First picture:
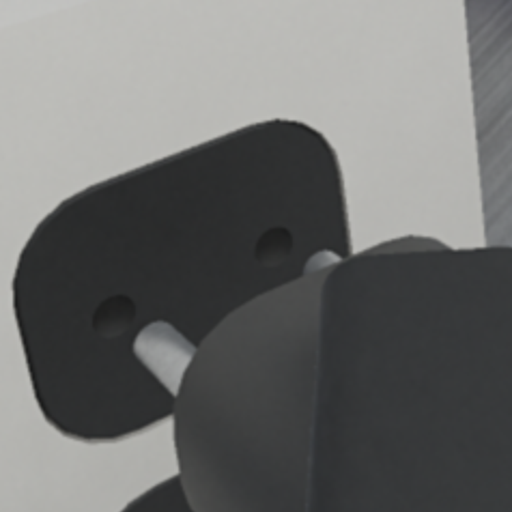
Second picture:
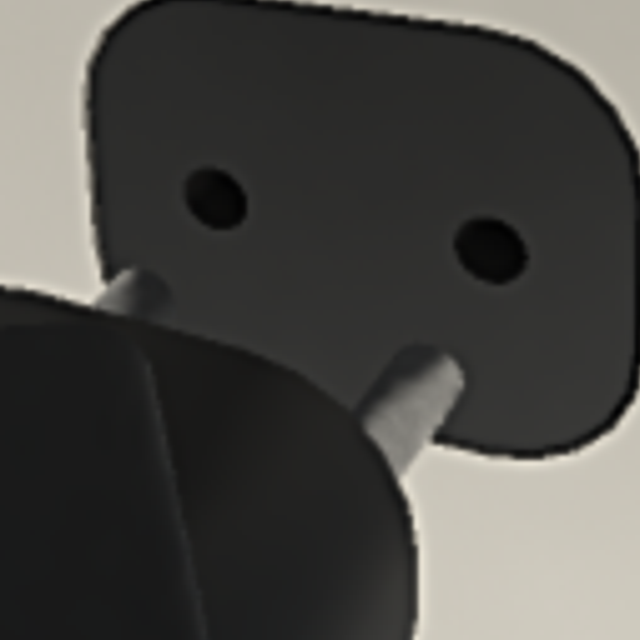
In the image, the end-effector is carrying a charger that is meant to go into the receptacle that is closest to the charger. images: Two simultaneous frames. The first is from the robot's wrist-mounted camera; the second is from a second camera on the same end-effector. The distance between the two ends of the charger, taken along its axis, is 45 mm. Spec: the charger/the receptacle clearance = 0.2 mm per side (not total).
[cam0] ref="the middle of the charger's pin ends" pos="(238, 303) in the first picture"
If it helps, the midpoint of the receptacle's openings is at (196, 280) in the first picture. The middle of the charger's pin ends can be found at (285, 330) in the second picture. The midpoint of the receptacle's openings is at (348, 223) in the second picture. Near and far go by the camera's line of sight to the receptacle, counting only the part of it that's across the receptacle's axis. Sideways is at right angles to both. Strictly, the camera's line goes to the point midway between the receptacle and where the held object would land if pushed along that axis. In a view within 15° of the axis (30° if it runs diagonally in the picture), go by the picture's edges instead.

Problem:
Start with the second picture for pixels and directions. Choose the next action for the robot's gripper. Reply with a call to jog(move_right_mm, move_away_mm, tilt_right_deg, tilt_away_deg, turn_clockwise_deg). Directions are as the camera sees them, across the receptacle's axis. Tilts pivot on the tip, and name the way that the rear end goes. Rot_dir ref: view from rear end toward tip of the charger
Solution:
jog(-1.4, -2.0, 0, -3, -2)
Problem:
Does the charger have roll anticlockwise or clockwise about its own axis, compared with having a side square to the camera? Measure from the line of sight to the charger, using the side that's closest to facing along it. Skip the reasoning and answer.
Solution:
anticlockwise
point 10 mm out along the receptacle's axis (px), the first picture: (240, 322)
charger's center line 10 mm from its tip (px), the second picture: (211, 417)
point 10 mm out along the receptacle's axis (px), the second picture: (286, 295)
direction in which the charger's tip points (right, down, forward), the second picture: [0.55, -0.37, 0.74]
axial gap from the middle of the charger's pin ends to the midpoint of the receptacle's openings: 10 mm
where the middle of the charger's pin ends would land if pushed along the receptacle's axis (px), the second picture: (348, 255)
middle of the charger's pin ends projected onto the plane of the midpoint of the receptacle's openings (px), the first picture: (193, 261)
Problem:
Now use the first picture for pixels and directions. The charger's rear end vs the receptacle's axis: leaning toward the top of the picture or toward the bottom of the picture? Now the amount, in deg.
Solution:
up, 3°
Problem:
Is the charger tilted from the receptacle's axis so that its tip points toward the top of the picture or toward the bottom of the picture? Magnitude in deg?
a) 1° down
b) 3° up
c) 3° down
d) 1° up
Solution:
c
